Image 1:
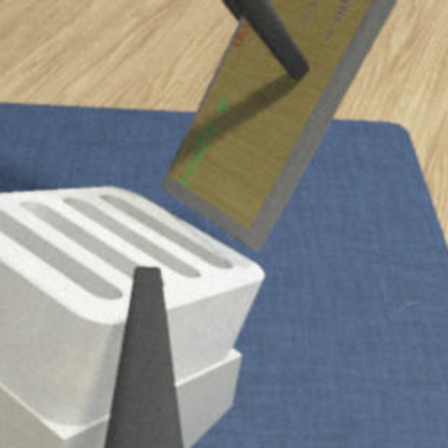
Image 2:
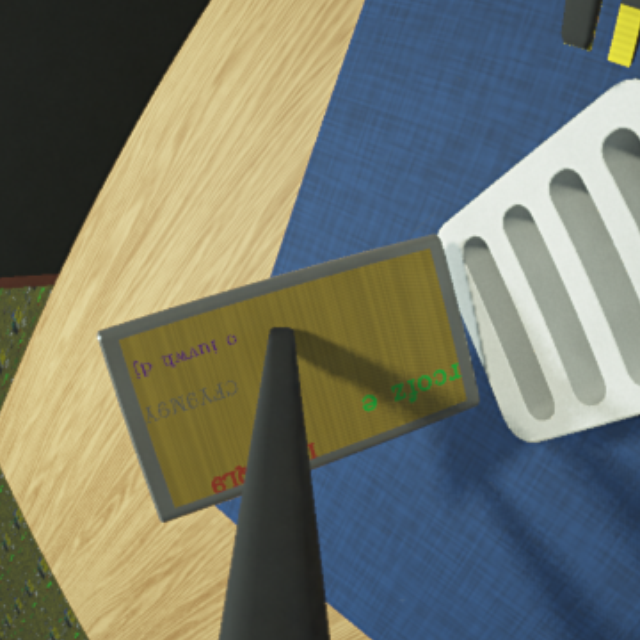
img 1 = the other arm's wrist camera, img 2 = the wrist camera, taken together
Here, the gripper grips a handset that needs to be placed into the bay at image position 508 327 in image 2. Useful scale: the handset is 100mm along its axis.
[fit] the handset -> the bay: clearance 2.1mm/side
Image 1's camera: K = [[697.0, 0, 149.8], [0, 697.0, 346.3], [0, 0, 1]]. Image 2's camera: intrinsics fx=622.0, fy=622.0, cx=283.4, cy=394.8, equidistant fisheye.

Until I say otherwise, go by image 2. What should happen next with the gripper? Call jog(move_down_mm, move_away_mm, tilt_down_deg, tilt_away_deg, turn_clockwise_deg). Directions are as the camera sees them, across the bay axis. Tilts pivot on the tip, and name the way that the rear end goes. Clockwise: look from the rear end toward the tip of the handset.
jog(6.8, -11.9, 0, -11, -17)
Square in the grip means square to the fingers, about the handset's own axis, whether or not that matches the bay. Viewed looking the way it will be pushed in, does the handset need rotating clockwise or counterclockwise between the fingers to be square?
clockwise
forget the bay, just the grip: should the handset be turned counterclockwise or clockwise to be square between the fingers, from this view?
clockwise
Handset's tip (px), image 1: (206, 216)
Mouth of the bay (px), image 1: (164, 229)
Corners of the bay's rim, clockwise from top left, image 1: (94, 194), (115, 193), (238, 266), (220, 271)
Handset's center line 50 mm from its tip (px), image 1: (276, 80)
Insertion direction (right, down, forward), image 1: [-0.32, 0.82, 0.47]
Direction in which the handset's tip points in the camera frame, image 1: [-0.44, 0.84, 0.33]
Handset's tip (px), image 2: (456, 320)
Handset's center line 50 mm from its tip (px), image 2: (304, 371)
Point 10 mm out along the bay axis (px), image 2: (484, 336)
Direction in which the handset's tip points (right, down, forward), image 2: [0.92, -0.31, 0.22]
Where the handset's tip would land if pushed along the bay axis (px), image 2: (475, 314)
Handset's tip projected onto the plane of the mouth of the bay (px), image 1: (198, 237)
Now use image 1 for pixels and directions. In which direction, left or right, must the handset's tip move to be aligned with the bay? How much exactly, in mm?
Left, 12.5 mm
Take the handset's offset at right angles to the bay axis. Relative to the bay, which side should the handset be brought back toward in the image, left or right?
Left
